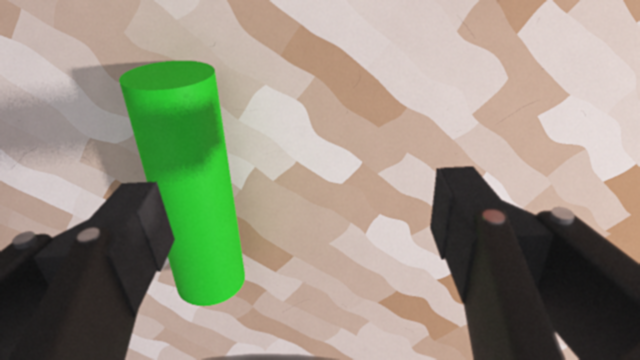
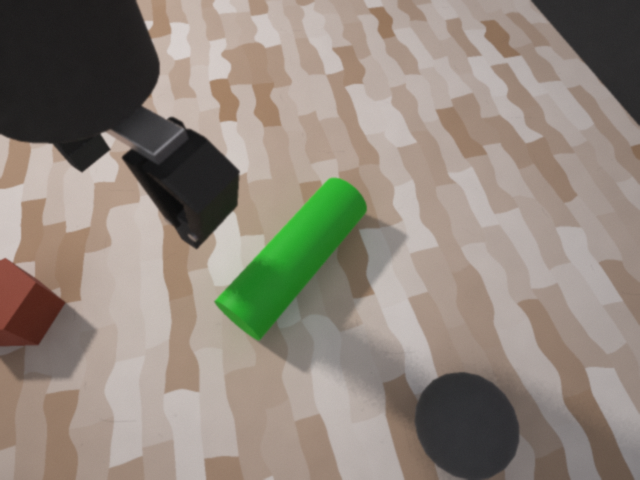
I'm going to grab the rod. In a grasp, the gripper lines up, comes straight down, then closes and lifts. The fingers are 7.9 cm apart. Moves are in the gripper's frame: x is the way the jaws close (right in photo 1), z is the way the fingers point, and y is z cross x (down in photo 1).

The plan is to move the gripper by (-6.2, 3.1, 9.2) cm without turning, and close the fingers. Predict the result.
It's held firmly, and lifts cleanly.

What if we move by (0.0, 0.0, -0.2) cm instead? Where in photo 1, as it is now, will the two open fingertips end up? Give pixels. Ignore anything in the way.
(164, 216) and (434, 203)

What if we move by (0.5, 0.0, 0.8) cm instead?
(188, 196) and (442, 184)

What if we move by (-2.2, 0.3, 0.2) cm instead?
(101, 219) and (358, 207)

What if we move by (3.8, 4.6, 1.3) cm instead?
(305, 282) and (515, 274)
